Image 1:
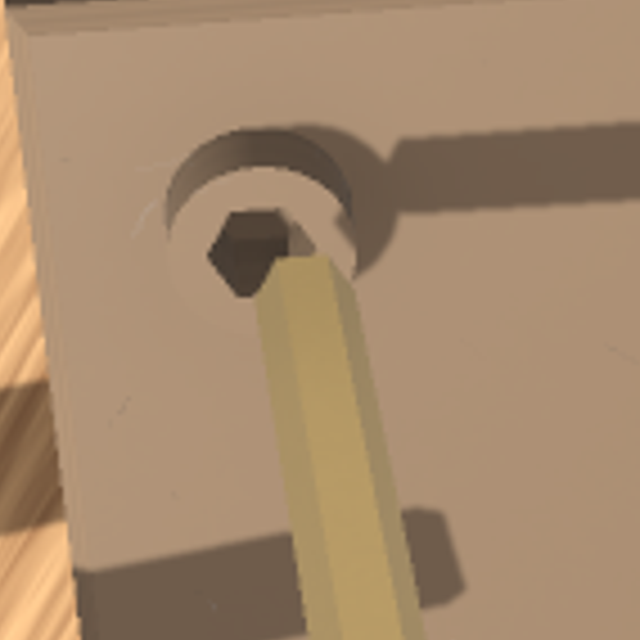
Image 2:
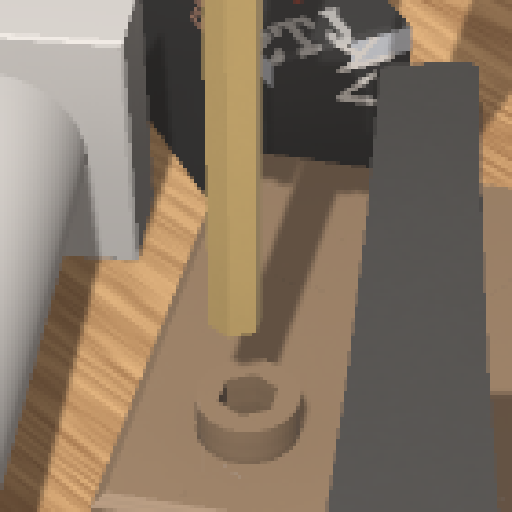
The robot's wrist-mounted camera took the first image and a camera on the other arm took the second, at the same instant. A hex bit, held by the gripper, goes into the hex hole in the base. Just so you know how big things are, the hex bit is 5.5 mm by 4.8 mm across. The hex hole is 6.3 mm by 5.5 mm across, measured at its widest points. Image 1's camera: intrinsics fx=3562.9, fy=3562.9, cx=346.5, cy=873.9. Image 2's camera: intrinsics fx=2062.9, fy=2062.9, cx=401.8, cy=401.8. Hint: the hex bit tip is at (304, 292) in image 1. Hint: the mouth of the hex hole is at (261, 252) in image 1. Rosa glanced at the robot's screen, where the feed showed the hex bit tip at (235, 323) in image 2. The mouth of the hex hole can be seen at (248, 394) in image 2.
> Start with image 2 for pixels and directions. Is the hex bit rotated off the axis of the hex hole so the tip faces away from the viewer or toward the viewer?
Toward
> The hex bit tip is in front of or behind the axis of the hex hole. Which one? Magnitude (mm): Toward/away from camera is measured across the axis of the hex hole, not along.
2.5 mm behind
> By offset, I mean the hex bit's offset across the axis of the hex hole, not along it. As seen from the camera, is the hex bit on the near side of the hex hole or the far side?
far
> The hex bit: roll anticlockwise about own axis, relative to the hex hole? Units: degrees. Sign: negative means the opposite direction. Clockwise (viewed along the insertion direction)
0
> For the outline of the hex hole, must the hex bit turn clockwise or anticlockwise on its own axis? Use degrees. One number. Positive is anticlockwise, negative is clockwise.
0
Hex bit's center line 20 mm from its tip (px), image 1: (340, 490)
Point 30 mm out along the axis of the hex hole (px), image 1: (285, 548)
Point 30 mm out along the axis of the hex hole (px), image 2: (243, 161)
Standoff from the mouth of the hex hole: 7.7 mm
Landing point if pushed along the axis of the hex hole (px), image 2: (237, 378)
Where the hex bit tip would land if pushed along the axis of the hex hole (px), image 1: (297, 223)
